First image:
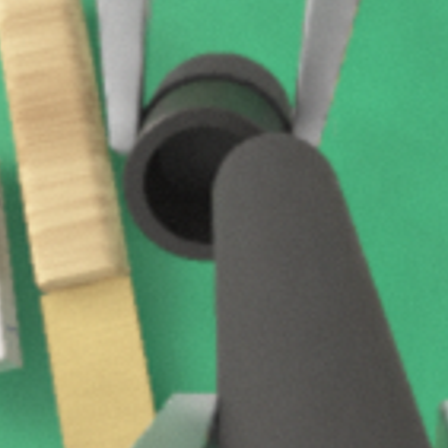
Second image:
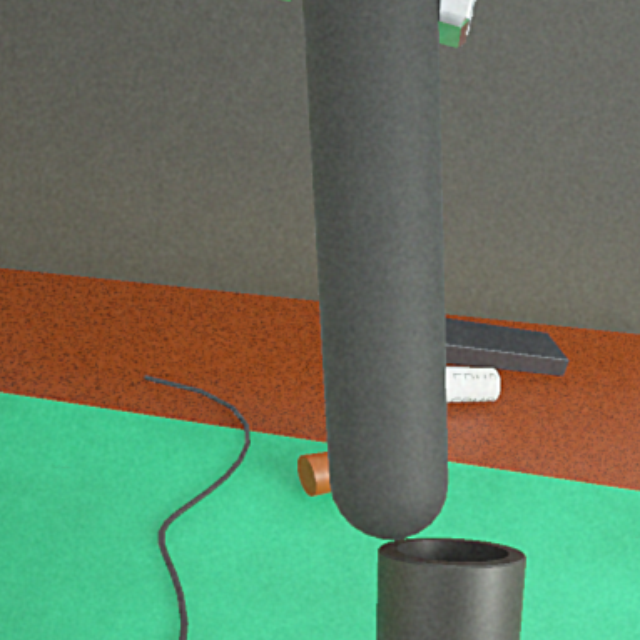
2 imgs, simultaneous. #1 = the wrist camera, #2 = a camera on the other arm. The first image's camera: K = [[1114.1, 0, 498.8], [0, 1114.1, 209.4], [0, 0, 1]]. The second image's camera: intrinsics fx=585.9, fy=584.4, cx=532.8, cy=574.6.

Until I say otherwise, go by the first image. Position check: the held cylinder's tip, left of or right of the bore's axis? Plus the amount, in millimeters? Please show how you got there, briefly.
Tip at (274,177), bore at (206,185)
Gap along the axis ≈ 2.2 mm
Pushed straight in, it lands at (274,174)
Its miss has a component of 68.2 px right
Scale that way ≈ 5.92 px/mm
Offset = 68.2 / 5.92 = 11.5 mm
Answer: right, 11.5 mm

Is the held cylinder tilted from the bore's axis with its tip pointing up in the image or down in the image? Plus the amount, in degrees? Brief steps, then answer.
Tip at (274,177)
50 mm back along its center line: (295,294)
If it were straight, that would be at (272,270)
The difference has a component of 25.8 px down in the image
At about 7.25 px/mm, that's 25.8 / 7.25 = 3.6 mm
Its back end leans asin(3.6 / 50) = 4° that way, so its tip points up in the image
Answer: up, 4°

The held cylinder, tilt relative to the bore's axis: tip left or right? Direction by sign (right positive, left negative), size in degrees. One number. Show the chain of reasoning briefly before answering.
Tip at (274,177)
50 mm back along its center line: (295,294)
If it were straight, that would be at (272,270)
The difference has a component of 22.0 px right
At about 7.82 px/mm, that's 22.0 / 7.82 = 2.8 mm
Its back end leans asin(2.8 / 50) = 3° that way, so its tip points left
Answer: -3
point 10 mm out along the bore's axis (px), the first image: (202,201)
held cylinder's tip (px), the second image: (392,538)
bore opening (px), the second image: (453,550)
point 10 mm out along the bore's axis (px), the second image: (456,497)
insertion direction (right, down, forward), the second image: [-0.08, 0.97, 0.22]
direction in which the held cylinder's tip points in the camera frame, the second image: [0.00, 0.98, 0.17]
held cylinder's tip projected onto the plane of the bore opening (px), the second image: (392,550)

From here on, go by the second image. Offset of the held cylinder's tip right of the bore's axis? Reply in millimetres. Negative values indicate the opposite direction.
-11.2

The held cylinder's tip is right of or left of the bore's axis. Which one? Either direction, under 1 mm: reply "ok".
left

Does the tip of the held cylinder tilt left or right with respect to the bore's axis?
right
